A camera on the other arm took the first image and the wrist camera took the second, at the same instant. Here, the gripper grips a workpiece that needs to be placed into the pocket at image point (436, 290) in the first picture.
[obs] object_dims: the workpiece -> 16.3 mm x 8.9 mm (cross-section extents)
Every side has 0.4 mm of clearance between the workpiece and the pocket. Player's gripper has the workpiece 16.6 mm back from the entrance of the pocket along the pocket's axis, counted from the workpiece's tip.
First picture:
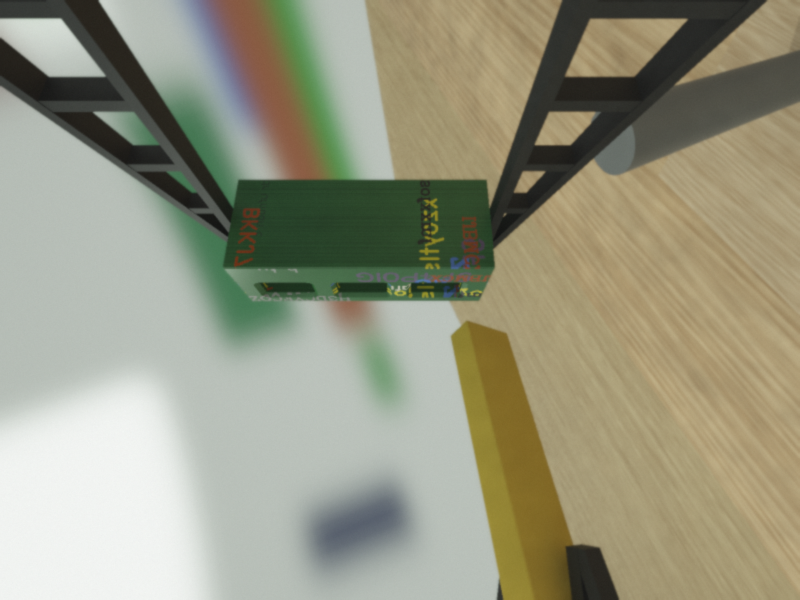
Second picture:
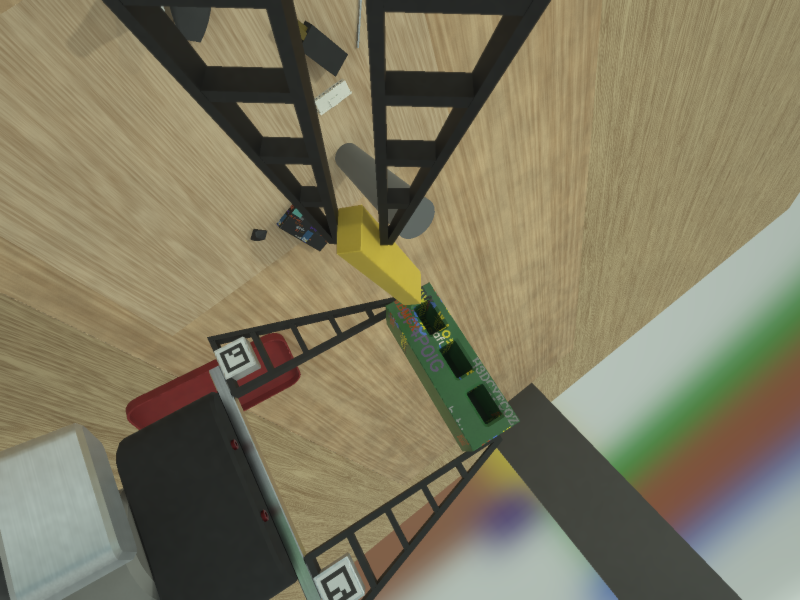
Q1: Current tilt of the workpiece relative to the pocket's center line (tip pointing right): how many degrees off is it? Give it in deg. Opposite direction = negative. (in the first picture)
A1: -7
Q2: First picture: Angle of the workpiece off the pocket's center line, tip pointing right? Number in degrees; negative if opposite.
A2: -7
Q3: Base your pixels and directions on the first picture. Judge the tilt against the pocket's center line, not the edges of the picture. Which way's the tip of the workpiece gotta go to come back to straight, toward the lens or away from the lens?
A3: Toward
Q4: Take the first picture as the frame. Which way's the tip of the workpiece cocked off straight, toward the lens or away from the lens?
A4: Away
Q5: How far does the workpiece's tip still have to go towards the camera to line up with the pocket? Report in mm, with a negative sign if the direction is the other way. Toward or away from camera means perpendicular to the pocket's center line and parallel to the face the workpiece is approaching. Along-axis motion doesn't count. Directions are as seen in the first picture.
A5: -2.0
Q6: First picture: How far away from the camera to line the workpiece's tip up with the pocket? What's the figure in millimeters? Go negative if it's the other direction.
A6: 2.0
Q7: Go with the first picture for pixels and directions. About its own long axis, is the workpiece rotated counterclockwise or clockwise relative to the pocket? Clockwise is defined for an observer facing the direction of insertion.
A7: Clockwise
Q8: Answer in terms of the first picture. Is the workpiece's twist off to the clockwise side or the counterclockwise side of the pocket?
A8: clockwise
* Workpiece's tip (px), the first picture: [478, 334]
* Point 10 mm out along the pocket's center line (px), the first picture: [437, 318]
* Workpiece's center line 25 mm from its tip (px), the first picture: [497, 407]
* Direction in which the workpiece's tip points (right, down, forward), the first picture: [-0.08, -0.75, 0.66]
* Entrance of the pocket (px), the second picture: [429, 316]
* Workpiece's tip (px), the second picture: [412, 288]
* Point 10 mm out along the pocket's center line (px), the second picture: [431, 310]
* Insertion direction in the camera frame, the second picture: [-0.02, 0.34, 0.94]
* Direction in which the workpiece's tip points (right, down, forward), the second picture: [0.31, 0.24, 0.92]
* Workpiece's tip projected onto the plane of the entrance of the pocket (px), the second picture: [410, 300]
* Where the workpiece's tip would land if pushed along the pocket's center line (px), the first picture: [475, 285]
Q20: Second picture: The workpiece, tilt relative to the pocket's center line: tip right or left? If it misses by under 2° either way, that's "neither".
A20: Right
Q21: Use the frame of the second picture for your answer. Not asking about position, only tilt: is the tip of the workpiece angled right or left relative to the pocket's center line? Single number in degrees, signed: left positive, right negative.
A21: -17
